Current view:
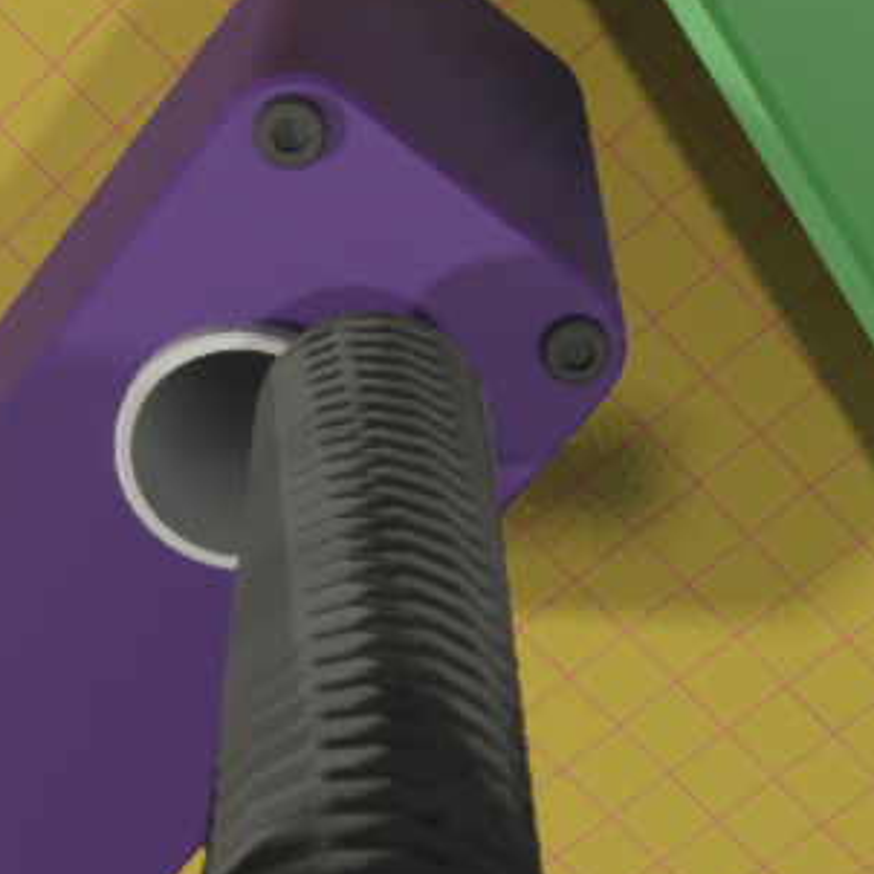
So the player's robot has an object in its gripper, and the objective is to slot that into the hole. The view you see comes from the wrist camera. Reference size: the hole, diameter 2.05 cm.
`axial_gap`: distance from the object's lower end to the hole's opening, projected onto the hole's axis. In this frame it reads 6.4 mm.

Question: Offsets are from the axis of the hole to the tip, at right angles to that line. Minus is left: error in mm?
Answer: 10.6 mm
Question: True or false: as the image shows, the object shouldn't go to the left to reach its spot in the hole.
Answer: False
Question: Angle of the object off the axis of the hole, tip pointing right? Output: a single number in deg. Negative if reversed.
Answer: -2
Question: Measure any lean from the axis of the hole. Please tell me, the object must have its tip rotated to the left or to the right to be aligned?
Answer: To the right.
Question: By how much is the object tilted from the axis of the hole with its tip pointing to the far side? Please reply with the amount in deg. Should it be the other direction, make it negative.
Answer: 1
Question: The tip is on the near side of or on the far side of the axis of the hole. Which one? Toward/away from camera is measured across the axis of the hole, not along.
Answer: Near side
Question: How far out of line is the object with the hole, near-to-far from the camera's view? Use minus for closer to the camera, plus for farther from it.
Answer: -8.7 mm
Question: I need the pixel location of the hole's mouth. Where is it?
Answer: (244, 456)
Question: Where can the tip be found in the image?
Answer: (372, 414)
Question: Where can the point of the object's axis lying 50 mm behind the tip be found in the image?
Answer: (372, 703)
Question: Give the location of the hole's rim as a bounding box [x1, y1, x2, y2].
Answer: [130, 348, 358, 558]
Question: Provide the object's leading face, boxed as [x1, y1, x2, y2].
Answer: [267, 314, 478, 510]
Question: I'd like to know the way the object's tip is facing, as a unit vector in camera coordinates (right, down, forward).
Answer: [-0.01, -0.45, 0.89]
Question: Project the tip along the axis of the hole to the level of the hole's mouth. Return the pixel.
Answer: (375, 386)
